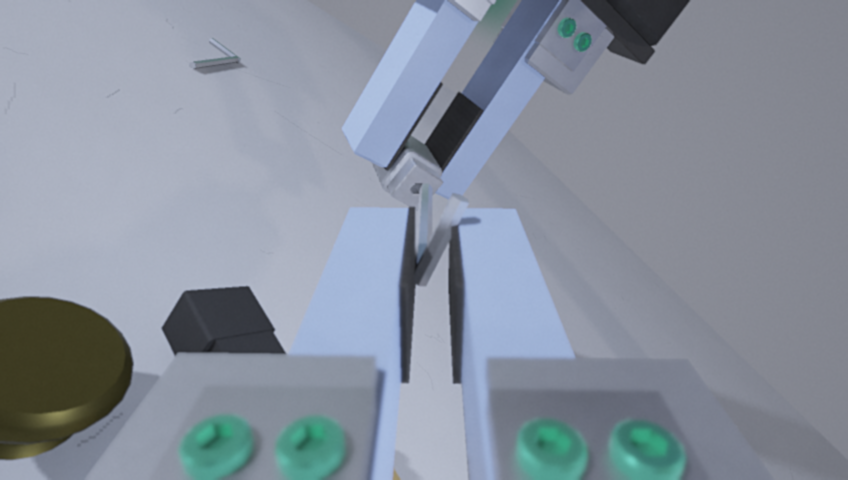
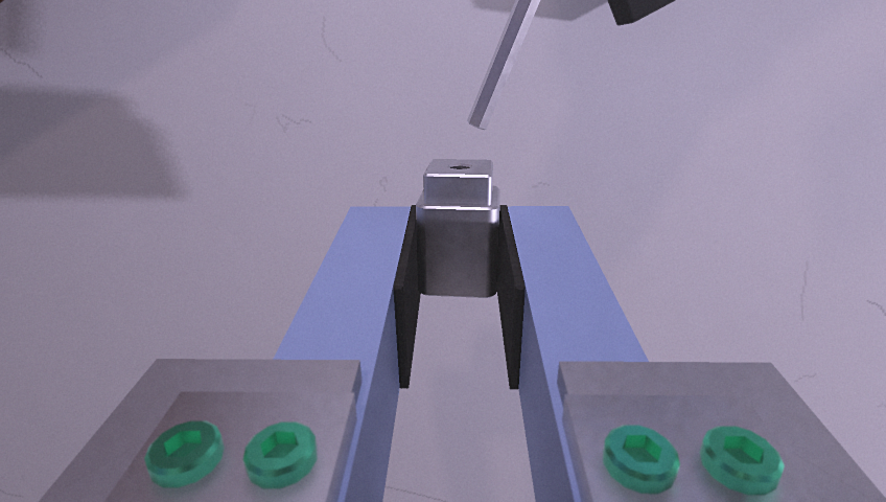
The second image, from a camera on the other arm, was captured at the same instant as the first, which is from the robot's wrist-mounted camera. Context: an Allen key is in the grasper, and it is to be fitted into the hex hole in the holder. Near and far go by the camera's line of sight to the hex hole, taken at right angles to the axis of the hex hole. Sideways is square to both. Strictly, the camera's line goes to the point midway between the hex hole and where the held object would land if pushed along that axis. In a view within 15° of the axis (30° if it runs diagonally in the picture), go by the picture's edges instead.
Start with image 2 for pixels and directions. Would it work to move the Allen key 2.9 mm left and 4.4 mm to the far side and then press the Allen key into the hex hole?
No. Tilt the Allen key's rear end 22° left, pivoting on its tip. Roll it 15° clockwise, as seen from its rear end. Then make that move, and push it straight in.
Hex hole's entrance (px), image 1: (417, 189)
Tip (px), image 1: (426, 188)
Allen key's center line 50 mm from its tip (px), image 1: (422, 269)
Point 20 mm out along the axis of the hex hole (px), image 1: (436, 225)
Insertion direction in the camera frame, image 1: [-0.29, -0.59, 0.76]
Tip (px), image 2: (476, 126)
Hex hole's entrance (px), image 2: (459, 166)
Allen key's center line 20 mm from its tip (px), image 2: (523, 10)
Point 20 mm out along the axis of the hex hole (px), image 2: (460, 55)
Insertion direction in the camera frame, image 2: [0.00, 0.93, 0.37]
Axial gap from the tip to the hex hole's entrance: 8.3 mm
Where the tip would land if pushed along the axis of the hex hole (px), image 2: (475, 171)
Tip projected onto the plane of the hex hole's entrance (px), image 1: (418, 174)
